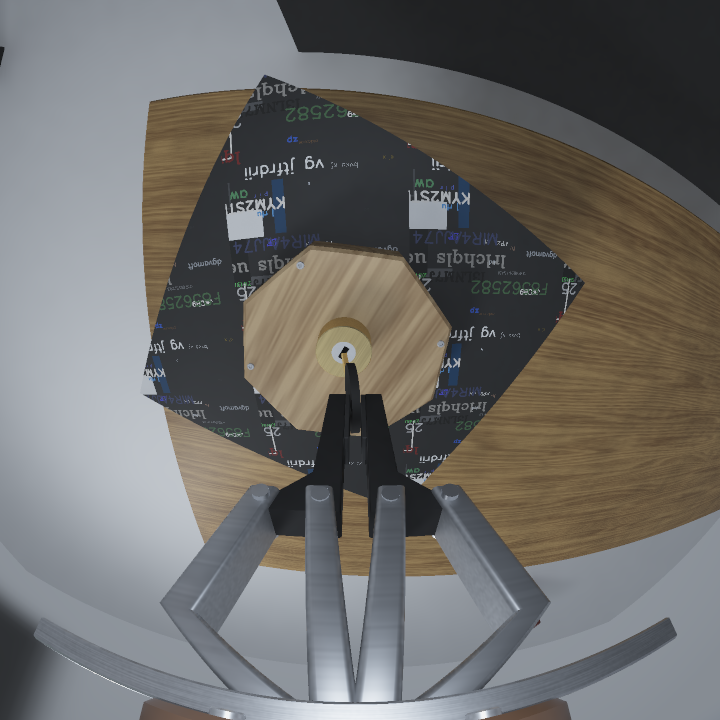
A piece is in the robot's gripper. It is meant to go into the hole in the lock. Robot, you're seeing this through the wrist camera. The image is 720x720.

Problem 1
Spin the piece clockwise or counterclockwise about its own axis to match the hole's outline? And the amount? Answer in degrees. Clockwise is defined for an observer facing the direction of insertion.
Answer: clockwise, 30°
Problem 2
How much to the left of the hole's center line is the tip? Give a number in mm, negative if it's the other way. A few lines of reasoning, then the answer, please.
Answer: Tip at (343,355), hole at (343,352)
Gap along the axis ≈ 10.1 mm
Pushed straight in, it lands at (344,346)
Its miss has a component of 0.4 px right
Scale that way ≈ 1.99 px/mm
Offset = 0.4 / 1.99 = 0.2 mm
Final answer: -0.2
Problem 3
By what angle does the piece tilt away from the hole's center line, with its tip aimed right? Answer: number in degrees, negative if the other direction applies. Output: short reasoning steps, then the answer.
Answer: Tip at (343,355)
30 mm back along its center line: (351,392)
If it were straight, that would be at (341,388)
The difference has a component of 10.0 px right
At about 2.51 px/mm, that's 10.0 / 2.51 = 4.0 mm
Its back end leans asin(4.0 / 30) = 8° that way, so its tip points left
Final answer: -8
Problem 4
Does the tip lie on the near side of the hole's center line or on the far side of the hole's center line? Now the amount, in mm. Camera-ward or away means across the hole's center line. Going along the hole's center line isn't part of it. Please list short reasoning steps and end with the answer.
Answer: Tip at (343,355), hole at (343,352)
Gap along the axis ≈ 10.1 mm
Pushed straight in, it lands at (344,346)
Its miss has a component of 6.2 px to the near side
Scale that way ≈ 1.8 px/mm
Offset = 6.2 / 1.8 = 3.4 mm
Final answer: near side, 3.4 mm
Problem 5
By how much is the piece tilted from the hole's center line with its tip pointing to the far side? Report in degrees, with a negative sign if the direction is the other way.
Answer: -4
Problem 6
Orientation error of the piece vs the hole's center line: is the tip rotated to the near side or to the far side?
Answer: near side
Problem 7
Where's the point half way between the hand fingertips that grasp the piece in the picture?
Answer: (355,407)
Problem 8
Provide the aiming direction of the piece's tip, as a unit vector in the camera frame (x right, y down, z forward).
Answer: [-0.13, -0.51, 0.85]
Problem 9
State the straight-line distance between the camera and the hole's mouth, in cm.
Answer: 17.2 cm
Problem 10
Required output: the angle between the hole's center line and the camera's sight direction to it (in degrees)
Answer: 25°
